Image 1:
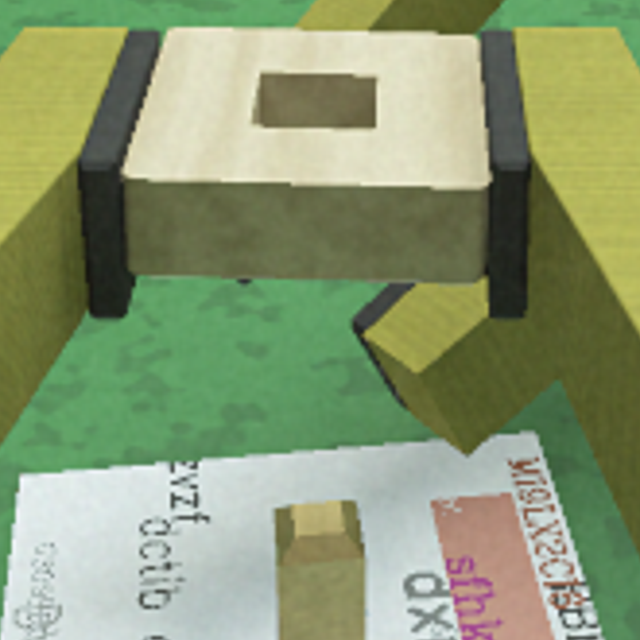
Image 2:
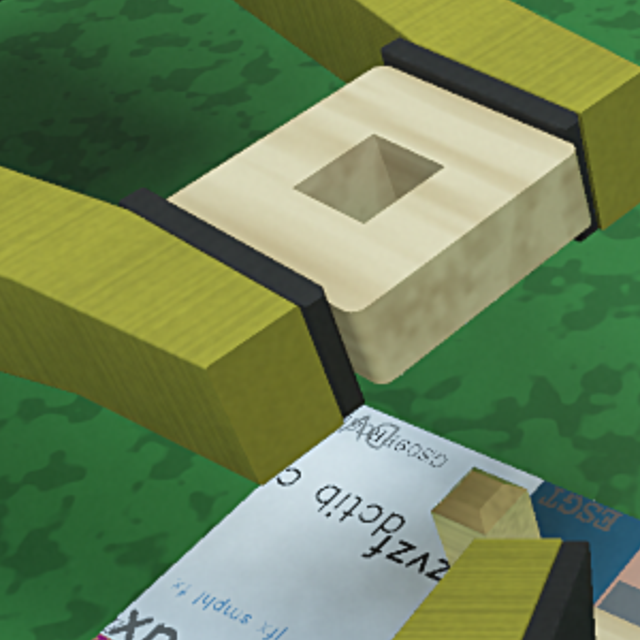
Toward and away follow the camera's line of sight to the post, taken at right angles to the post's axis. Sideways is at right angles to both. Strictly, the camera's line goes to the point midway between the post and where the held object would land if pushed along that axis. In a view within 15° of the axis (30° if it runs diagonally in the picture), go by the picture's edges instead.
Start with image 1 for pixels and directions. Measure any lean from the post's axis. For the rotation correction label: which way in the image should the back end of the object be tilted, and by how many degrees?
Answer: Left, 1.7°
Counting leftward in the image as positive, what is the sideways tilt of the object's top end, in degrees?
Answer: -1.7°
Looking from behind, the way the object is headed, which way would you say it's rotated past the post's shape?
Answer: Clockwise.
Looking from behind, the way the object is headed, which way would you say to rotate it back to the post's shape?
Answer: Counterclockwise.
